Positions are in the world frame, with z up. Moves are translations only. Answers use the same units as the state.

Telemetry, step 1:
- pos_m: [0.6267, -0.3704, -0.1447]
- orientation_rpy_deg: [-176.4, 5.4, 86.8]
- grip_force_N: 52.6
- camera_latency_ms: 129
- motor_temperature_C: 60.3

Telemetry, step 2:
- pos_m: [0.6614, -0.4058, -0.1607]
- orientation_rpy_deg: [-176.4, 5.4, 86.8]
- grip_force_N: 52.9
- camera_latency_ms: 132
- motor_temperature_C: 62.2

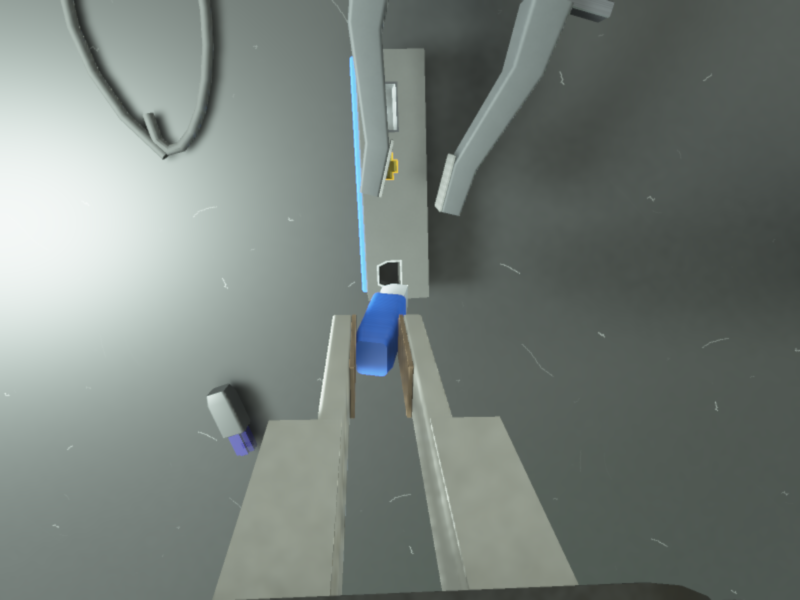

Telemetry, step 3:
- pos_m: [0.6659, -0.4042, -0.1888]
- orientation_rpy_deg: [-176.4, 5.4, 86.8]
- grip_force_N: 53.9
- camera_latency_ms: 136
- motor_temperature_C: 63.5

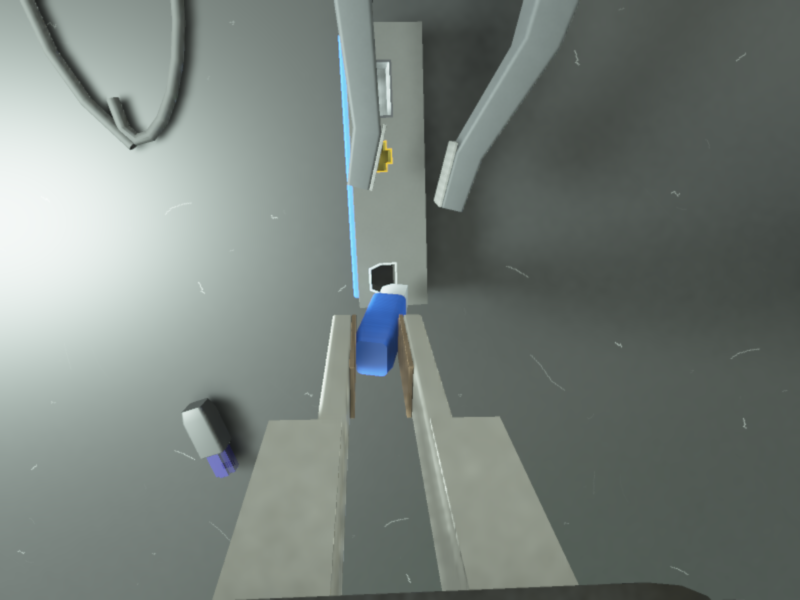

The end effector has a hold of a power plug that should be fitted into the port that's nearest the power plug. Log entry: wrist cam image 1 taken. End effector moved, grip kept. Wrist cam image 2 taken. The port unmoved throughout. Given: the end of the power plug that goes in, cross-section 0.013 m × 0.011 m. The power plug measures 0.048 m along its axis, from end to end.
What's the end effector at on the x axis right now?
0.6659 m
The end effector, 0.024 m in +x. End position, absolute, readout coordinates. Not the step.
[0.6899, -0.4042, -0.1888]
